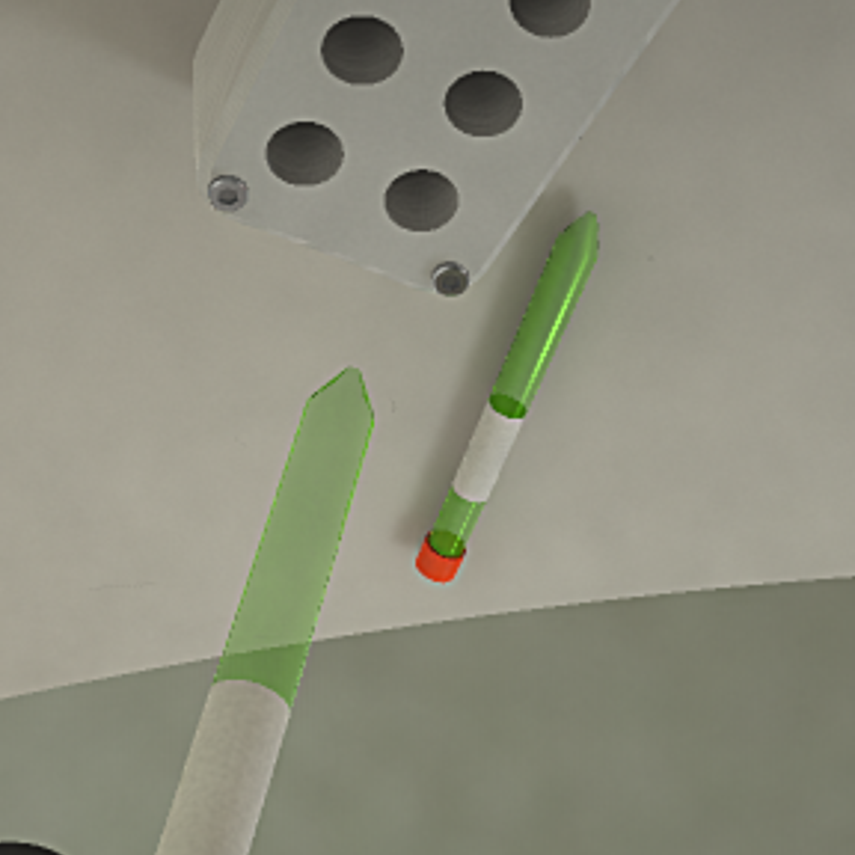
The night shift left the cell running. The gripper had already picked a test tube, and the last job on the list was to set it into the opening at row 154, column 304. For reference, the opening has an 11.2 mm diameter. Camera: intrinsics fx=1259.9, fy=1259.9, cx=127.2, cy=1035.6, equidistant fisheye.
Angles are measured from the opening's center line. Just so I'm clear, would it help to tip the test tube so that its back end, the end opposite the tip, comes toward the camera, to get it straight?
Yes

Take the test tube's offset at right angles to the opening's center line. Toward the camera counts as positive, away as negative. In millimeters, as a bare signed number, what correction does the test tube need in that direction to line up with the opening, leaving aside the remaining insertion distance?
9.4

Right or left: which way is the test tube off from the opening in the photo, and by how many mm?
Right, 1.4 mm

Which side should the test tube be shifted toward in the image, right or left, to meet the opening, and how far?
Left, 1.4 mm

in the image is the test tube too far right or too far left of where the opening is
too far right

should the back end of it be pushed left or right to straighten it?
right

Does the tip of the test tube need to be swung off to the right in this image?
No.
